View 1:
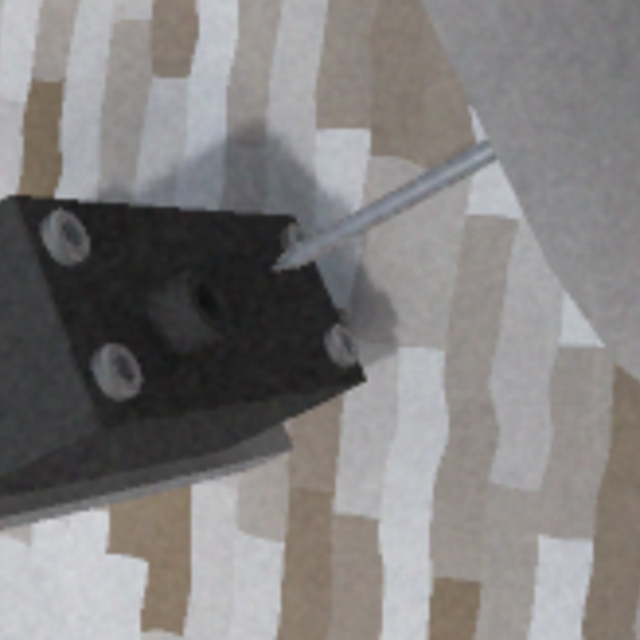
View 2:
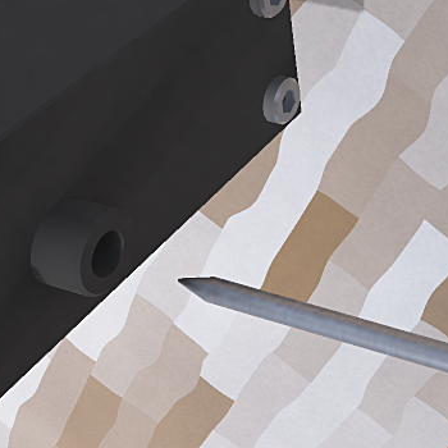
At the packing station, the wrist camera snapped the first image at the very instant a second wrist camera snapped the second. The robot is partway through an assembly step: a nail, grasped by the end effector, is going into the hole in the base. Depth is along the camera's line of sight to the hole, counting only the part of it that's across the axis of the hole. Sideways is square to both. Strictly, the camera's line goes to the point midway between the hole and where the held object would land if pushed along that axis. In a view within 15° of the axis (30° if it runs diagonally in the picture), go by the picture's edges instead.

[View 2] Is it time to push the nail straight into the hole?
Yes. It's lined up and straight, so guide it straight in.
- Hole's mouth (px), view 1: [210, 301]
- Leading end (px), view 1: [270, 270]
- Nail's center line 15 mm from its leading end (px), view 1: [381, 210]
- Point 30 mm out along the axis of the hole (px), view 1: [428, 181]
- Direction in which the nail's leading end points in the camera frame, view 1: [-0.83, 0.49, 0.28]
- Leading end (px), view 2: [178, 280]
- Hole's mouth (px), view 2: [108, 253]
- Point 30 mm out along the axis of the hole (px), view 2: [369, 327]
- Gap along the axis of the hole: 9 mm
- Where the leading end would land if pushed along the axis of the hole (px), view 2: [105, 259]
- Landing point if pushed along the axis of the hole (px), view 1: [208, 303]
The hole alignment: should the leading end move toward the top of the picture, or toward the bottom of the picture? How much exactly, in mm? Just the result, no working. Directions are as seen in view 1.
0 mm
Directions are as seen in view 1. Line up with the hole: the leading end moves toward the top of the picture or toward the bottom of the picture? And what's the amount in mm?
0 mm
